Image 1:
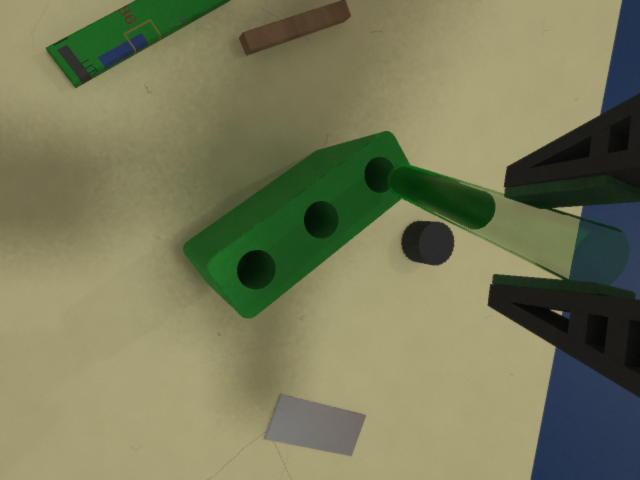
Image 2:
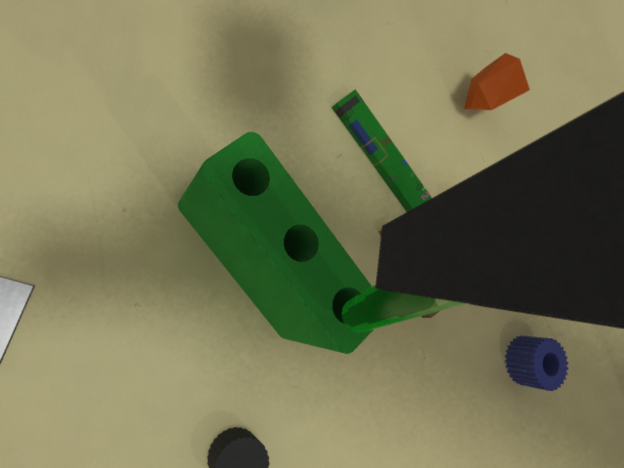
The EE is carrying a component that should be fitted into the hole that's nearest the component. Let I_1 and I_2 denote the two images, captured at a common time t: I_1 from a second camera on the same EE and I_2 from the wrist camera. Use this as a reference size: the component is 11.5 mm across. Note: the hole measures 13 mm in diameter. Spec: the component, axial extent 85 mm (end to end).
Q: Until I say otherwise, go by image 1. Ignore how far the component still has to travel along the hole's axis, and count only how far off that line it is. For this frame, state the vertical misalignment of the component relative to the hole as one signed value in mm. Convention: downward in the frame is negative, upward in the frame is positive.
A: -2.5 mm
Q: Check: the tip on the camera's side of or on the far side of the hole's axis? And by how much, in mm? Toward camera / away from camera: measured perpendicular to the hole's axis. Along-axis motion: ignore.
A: 2.5 mm to the far side
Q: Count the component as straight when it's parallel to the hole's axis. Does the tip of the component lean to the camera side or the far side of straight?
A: It leans to the far side, by 11.4°.
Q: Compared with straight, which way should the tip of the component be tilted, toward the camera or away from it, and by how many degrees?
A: Toward the camera, 11.4°
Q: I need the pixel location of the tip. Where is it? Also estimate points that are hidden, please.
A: [401, 179]
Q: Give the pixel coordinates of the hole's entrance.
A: [380, 174]
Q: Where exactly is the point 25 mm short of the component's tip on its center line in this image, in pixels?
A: [435, 193]
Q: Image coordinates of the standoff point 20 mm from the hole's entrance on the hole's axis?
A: [412, 171]
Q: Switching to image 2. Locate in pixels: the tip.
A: [358, 315]
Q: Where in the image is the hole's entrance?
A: [348, 305]
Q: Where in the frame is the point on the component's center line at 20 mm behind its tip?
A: [377, 306]
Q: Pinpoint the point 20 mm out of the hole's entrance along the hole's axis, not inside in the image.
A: [379, 306]
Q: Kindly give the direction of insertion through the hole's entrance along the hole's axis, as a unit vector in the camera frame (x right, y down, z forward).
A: [-0.41, 0.13, 0.90]
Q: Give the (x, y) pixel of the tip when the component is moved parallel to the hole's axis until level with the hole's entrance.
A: [344, 314]
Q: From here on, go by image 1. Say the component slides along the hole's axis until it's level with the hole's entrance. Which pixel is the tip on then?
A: [386, 181]
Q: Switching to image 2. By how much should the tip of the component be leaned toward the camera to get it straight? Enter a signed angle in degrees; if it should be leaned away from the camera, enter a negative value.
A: 13.4°
